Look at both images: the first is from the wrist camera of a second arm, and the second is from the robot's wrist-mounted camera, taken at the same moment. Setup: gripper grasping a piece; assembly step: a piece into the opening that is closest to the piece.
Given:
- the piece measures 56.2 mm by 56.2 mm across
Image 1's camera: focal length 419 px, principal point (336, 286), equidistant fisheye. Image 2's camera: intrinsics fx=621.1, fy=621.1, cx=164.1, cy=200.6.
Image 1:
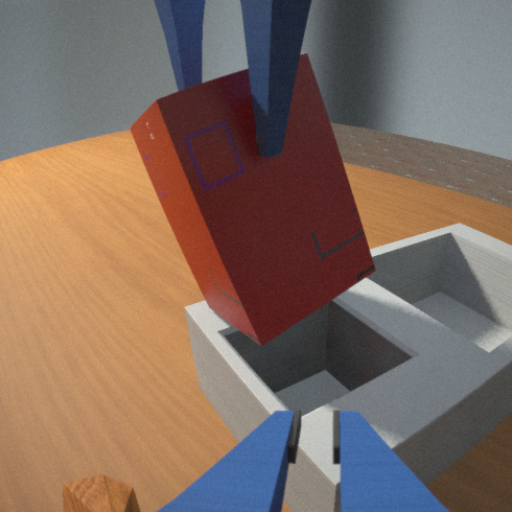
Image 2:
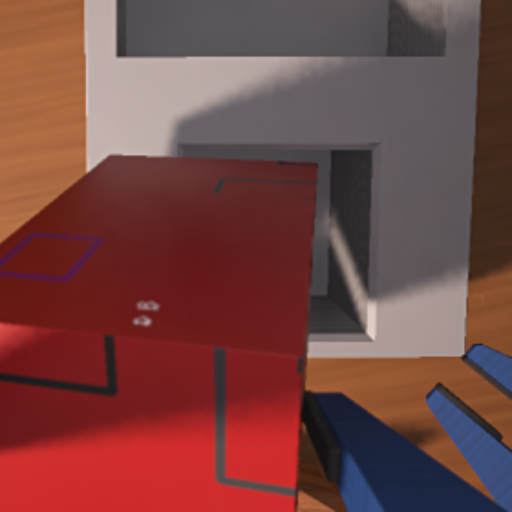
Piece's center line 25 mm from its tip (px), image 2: (192, 296)
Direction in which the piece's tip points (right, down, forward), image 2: [0.25, -0.33, 0.91]
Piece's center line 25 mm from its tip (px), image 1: (265, 238)
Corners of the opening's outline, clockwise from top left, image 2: (183, 150), (374, 149), (368, 335), (183, 335)
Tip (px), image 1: (286, 290)
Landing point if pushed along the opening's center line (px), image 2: (206, 245)

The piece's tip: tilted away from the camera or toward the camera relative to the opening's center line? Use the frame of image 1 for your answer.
Toward

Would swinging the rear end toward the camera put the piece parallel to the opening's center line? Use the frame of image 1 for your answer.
Yes
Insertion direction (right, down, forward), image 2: [0.00, -0.10, 1.00]
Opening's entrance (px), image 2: (277, 244)

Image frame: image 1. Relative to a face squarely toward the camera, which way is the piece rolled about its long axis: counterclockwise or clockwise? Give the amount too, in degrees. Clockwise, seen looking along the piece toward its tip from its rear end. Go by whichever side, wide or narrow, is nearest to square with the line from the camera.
22° counterclockwise
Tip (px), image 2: (210, 254)

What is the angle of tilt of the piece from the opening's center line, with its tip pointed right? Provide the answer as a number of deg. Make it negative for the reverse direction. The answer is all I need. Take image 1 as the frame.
20
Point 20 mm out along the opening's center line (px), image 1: (316, 302)
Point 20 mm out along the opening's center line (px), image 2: (291, 256)

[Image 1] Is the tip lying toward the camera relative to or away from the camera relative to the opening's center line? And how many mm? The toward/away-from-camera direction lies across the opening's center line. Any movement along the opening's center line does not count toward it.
18 mm away

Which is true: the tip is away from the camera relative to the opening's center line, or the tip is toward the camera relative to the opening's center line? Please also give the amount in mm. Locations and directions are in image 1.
18 mm away
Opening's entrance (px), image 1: (315, 343)

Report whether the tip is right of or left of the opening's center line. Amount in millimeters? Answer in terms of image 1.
13 mm left
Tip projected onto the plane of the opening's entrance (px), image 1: (286, 319)

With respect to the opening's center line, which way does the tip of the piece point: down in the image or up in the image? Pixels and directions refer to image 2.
Up

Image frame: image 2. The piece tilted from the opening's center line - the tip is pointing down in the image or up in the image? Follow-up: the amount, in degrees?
14° up
